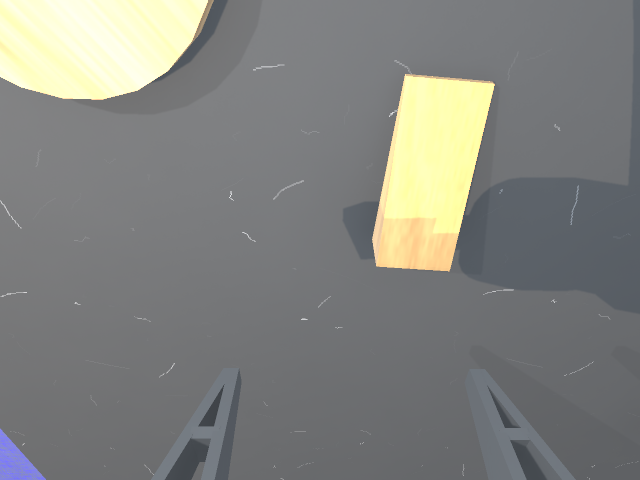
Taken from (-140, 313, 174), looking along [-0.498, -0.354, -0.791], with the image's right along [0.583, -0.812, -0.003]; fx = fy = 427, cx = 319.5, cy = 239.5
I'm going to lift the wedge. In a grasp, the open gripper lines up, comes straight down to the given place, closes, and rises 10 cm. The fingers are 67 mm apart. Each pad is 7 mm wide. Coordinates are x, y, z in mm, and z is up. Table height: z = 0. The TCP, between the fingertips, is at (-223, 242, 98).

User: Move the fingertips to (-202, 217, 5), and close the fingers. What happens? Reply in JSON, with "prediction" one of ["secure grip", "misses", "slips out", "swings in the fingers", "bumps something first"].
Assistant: {"prediction": "secure grip"}

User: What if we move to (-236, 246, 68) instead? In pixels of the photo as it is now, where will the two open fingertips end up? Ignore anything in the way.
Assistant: (224, 316) and (409, 316)

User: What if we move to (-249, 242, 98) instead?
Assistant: (201, 413) and (406, 414)

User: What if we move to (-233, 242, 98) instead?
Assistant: (222, 389) and (440, 390)

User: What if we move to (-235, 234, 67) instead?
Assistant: (254, 325) and (433, 326)

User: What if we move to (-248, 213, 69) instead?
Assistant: (283, 368) and (449, 369)

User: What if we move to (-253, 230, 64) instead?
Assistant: (241, 348) and (407, 349)

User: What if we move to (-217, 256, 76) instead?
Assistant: (219, 290) and (431, 290)

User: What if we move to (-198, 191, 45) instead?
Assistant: (399, 276) and (565, 276)
